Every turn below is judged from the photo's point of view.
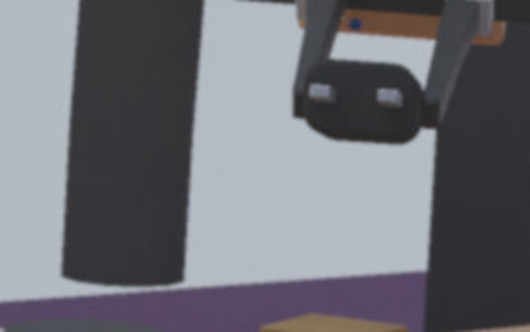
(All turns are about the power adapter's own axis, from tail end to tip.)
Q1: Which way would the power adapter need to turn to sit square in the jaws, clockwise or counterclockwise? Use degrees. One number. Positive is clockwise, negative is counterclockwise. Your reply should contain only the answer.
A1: 1
